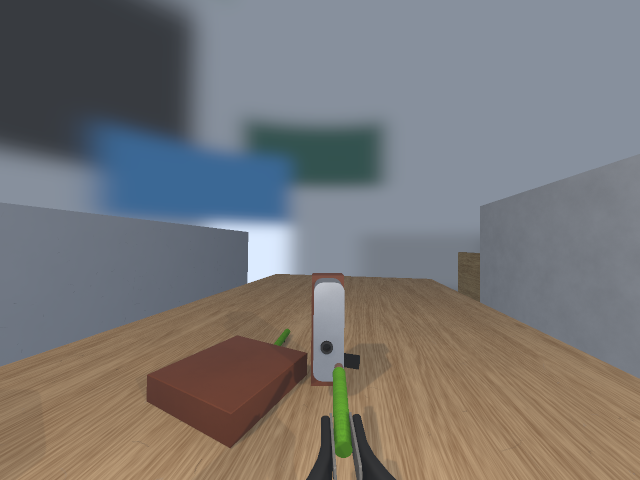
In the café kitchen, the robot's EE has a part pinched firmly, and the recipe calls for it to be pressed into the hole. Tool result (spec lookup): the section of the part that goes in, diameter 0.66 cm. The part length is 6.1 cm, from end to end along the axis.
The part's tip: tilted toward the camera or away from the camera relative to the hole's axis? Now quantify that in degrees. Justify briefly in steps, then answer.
Tip at (338, 366)
50 mm back along its center line: (341, 429)
If it were straight, that would be at (347, 416)
The difference has a component of 12.5 px away from the camera
At about 1.95 px/mm, that's 12.5 / 1.95 = 6.4 mm
Its tail end leans asin(6.4 / 50) = 7° that way, so its tip points toward the camera
Answer: Toward, 7°
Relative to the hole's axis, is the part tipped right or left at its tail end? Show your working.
Tip at (338, 366)
50 mm back along its center line: (341, 429)
If it were straight, that would be at (347, 416)
The difference has a component of 6.6 px left
At about 1.92 px/mm, that's 6.6 / 1.92 = 3.4 mm
Its tail end leans asin(3.4 / 50) = 4° that way, so its tip points right
Answer: Left
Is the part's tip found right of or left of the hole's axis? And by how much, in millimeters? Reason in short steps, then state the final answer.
Tip at (338, 366), hole at (326, 348)
Gap along the axis ≈ 28.2 mm
Pushed straight in, it lands at (335, 349)
Its miss has a component of 8.8 px right
Scale that way ≈ 1.18 px/mm
Offset = 8.8 / 1.18 = 7.5 mm
Answer: Right, 7.5 mm
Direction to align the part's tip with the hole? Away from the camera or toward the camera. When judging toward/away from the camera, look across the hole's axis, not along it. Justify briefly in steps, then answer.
Tip at (338, 366), hole at (326, 348)
Gap along the axis ≈ 28.2 mm
Pushed straight in, it lands at (335, 349)
Its miss has a component of 2.7 px away from the camera
Scale that way ≈ 1.19 px/mm
Offset = 2.7 / 1.19 = 2.3 mm
Answer: Toward
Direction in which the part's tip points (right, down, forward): [0.04, -0.12, 0.99]
